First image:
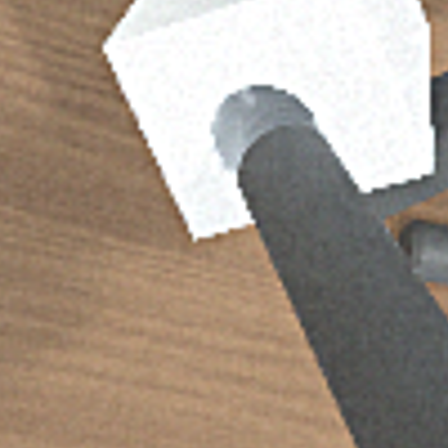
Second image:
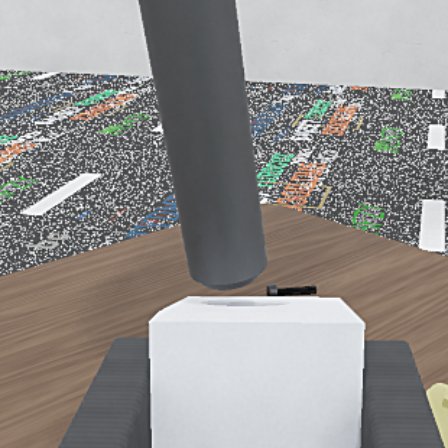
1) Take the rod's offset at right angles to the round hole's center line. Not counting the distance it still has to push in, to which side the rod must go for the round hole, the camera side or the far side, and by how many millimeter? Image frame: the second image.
To the far side, 2.3 mm.

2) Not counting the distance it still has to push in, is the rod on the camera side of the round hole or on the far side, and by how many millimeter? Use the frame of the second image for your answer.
On the camera side, 2.3 mm.

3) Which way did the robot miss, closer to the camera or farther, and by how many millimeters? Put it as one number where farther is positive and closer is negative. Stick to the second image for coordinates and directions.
-2.3 mm

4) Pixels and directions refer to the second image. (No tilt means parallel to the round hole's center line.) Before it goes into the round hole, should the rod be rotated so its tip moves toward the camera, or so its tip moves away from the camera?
It should be rotated so its tip moves toward the camera.

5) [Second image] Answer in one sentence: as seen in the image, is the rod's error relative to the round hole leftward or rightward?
Its error is leftward.

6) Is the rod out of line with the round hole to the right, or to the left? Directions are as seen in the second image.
left

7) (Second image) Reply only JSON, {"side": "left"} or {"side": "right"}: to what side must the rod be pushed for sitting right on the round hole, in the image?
{"side": "right"}

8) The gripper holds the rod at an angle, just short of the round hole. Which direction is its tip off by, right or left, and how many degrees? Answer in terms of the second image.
Right, 8 degrees

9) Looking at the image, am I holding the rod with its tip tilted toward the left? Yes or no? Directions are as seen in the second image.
No
